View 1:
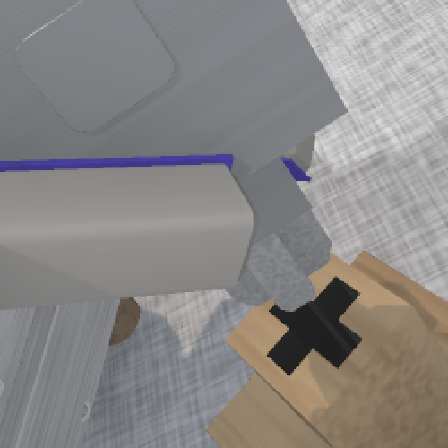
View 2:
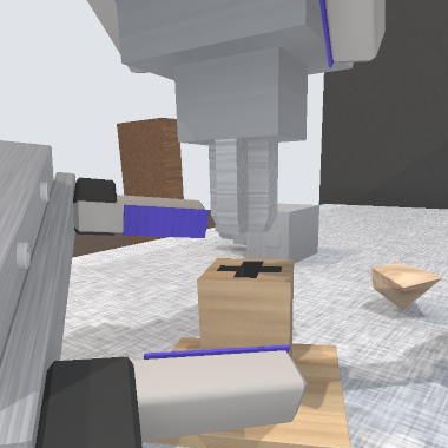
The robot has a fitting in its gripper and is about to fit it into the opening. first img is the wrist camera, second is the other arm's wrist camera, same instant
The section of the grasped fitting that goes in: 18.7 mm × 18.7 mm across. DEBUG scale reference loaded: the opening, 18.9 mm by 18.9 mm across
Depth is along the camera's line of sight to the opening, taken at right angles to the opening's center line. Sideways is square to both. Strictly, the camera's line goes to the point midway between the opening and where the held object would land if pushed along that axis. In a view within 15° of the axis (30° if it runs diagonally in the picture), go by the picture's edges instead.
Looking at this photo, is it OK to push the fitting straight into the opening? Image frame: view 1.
No. Twist the fitting 19 degrees anticlockwise, as seen from its rear end. Shift the fitting 2.1 mm to the left and 2.3 mm toward the viewer. Then guide it straight in.

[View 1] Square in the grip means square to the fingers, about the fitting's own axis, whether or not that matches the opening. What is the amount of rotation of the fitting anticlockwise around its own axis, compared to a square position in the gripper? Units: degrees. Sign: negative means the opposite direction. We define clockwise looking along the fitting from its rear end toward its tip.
-1
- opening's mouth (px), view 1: (313, 324)
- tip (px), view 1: (288, 275)
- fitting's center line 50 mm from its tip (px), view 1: (135, 68)
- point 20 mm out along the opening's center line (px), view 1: (260, 261)
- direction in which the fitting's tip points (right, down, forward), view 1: [0.51, 0.69, 0.51]
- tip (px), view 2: (243, 230)
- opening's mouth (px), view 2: (249, 268)
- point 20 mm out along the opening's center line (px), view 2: (248, 200)
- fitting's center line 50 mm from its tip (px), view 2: (241, 40)
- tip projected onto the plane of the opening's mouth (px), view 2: (244, 266)
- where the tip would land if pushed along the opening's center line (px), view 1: (315, 308)

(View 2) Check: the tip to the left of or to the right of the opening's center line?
left

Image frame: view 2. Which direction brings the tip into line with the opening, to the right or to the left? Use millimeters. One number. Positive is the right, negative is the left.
+1.5
